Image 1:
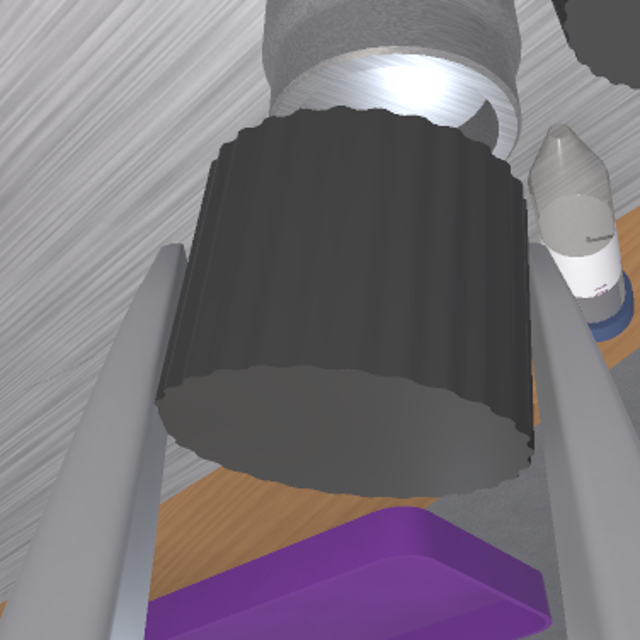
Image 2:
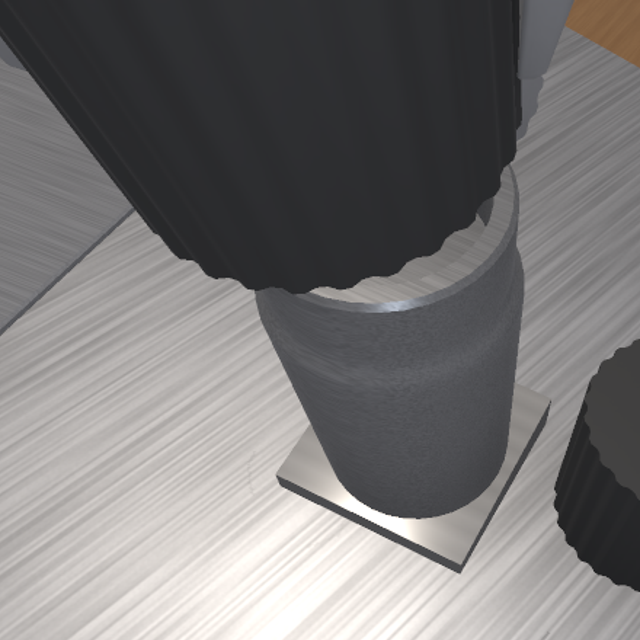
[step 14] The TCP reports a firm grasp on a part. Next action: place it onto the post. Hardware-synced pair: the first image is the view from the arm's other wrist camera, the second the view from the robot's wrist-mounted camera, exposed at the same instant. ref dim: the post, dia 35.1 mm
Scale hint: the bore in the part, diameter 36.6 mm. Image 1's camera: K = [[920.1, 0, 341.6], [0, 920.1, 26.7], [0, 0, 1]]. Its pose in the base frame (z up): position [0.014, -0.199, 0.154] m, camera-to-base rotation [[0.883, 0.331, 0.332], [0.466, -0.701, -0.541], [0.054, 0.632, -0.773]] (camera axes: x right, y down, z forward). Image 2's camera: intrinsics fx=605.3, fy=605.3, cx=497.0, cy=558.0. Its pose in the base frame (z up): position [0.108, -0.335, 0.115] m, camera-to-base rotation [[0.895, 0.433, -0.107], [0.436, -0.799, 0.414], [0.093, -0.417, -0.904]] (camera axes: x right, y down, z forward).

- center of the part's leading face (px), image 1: [365, 201]
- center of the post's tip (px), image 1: [394, 136]
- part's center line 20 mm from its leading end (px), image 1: [350, 348]
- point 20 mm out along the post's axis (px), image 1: [400, 265]
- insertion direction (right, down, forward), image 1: [0.00, -0.71, 0.70]
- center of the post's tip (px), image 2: [376, 190]
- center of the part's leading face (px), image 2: [323, 125]
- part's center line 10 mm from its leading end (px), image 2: [285, 19]
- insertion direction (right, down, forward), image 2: [-0.04, 0.32, 0.95]
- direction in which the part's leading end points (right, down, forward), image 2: [0.06, 0.26, 0.96]
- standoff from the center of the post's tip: 9.4 mm
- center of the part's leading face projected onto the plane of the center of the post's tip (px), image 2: [341, 202]
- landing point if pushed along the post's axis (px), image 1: [364, 145]
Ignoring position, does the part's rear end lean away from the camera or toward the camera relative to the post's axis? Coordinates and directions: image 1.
away
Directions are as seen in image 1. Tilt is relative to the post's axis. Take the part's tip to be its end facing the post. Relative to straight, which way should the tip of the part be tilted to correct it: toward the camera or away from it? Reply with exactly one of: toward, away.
away
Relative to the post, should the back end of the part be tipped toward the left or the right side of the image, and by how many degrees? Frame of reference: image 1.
Toward the right side, 6 degrees
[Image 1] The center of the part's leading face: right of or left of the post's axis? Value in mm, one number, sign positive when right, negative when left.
-4.2
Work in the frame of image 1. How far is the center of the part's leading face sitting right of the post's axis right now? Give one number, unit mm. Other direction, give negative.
-4.2
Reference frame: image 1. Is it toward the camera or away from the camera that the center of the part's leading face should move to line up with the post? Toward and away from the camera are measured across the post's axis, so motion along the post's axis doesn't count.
toward
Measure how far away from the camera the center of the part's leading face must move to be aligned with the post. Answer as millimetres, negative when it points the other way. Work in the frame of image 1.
-1.8
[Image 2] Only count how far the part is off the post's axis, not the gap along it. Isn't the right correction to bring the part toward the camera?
No
